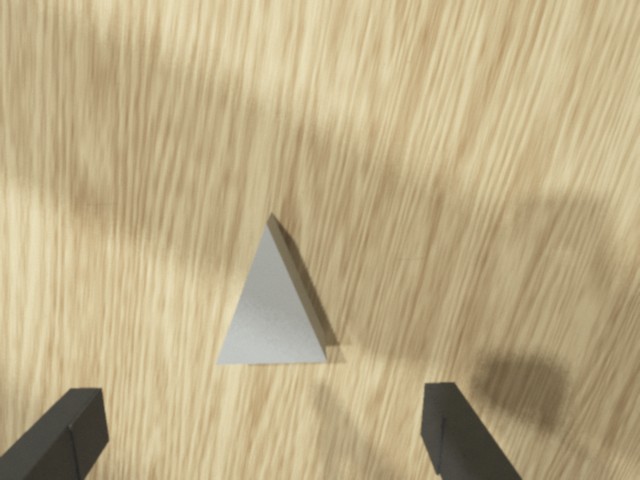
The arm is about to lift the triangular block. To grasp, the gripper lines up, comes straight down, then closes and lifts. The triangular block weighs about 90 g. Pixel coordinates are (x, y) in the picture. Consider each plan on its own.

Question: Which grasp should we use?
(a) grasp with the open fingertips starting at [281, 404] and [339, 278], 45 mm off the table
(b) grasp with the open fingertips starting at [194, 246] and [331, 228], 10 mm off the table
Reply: (b)

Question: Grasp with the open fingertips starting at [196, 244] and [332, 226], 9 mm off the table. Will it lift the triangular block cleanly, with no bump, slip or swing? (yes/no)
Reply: yes

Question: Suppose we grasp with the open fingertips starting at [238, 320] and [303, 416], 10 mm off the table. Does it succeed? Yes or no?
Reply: No

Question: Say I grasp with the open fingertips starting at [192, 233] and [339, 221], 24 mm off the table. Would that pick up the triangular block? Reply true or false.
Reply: true

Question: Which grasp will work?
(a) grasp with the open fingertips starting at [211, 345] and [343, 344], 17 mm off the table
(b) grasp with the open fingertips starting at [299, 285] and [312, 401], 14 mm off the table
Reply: (a)
